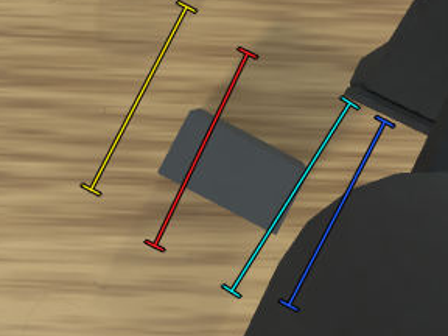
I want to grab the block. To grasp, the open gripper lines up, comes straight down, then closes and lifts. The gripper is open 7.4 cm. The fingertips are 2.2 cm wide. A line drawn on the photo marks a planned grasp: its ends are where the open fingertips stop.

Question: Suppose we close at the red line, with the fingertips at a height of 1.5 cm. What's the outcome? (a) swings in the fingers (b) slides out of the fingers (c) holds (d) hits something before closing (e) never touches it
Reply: c
